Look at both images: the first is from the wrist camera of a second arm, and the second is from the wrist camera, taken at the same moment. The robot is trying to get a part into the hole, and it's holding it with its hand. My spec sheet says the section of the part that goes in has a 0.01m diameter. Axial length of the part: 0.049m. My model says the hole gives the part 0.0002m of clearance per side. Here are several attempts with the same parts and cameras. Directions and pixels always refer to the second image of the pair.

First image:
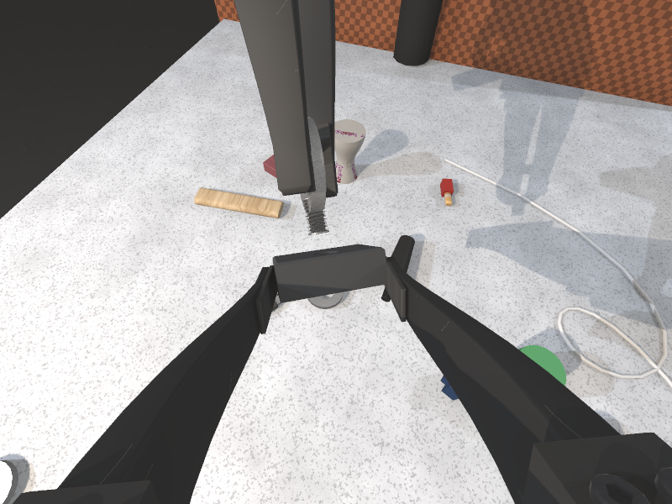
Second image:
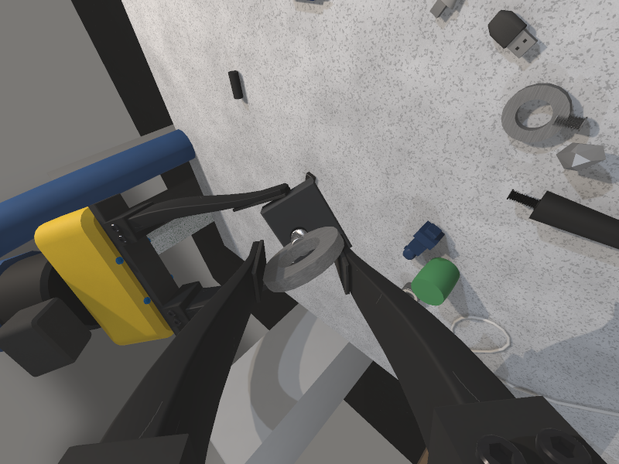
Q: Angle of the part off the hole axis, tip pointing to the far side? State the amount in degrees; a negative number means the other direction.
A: 2

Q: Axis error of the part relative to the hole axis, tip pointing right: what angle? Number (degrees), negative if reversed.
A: 0

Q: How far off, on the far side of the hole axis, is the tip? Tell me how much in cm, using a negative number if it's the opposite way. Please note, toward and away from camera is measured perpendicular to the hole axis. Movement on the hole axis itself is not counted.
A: -0.22
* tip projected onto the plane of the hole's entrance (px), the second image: [299, 232]

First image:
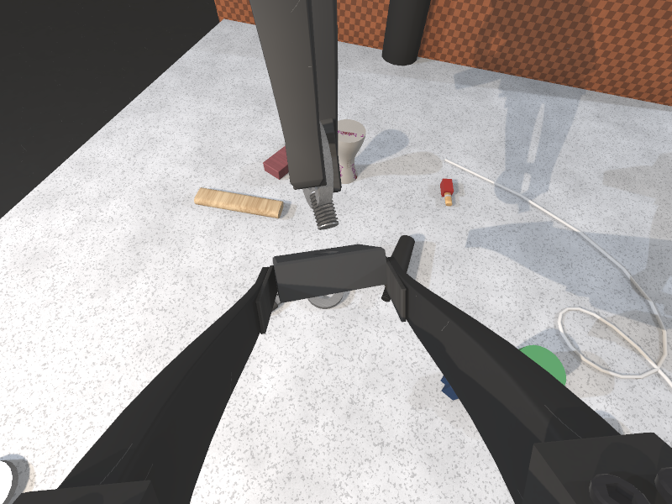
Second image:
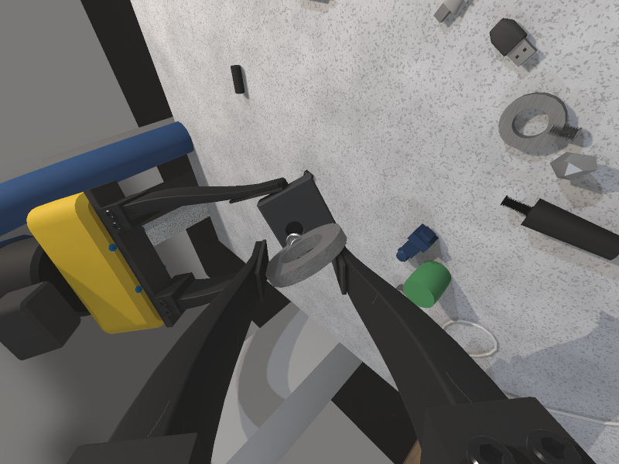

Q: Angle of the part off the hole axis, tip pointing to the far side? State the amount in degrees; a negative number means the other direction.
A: 9

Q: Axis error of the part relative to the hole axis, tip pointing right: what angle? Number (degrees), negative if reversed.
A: -9

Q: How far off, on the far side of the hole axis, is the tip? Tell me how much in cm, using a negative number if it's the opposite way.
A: 0.28

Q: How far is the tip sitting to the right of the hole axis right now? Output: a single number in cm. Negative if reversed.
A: -0.04
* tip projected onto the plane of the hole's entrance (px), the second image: [294, 234]

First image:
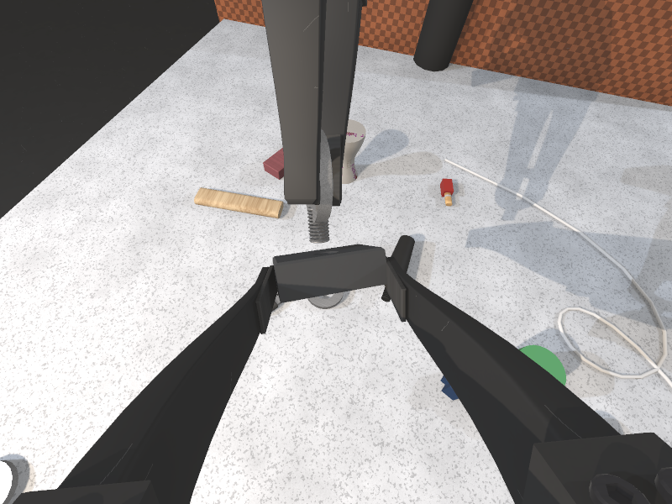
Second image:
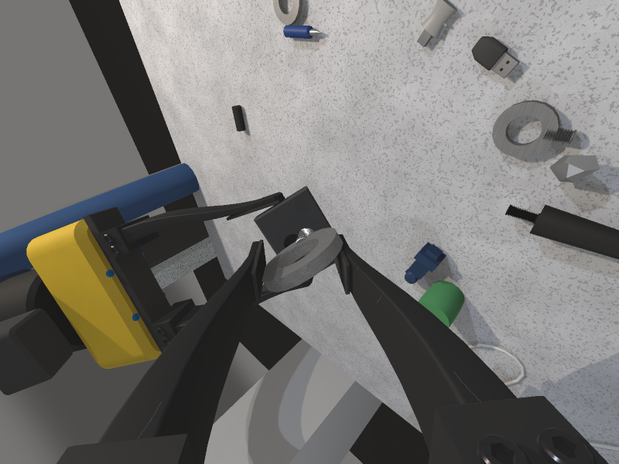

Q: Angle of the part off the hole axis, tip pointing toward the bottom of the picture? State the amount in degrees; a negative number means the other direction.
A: -8

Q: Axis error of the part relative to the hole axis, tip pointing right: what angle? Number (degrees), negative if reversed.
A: 8

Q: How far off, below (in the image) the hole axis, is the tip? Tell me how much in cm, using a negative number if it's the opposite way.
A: -0.53

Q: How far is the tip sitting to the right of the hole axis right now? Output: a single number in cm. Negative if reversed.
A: 0.77
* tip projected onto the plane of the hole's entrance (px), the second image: [306, 234]

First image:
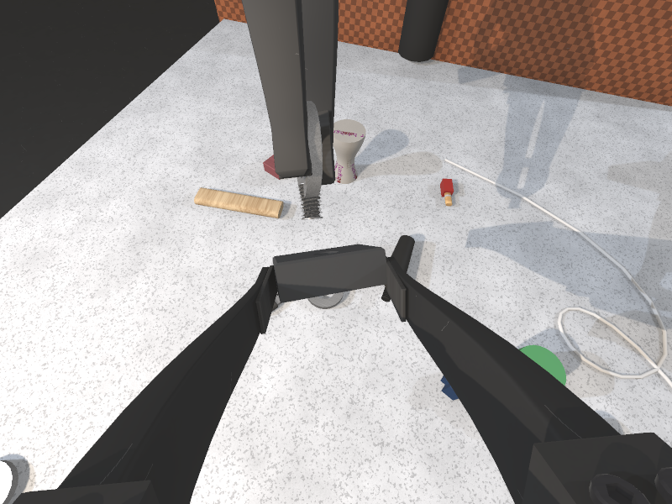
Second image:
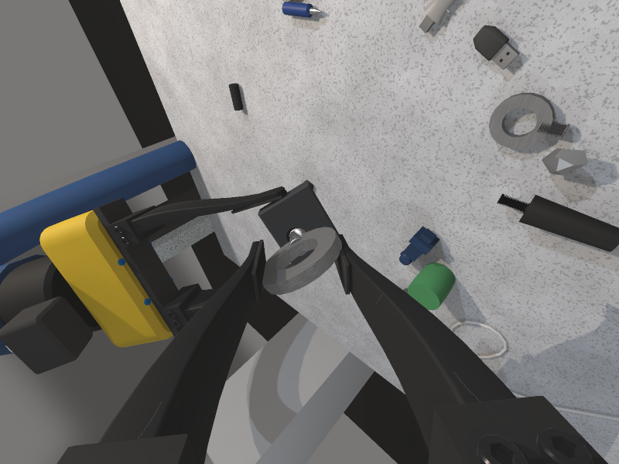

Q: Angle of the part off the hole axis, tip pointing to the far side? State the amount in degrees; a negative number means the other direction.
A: -3

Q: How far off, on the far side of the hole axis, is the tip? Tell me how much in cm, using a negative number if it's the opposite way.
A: -0.48

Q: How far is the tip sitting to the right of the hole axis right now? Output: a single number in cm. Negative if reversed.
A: 0.15
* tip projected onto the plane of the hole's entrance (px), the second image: [297, 228]
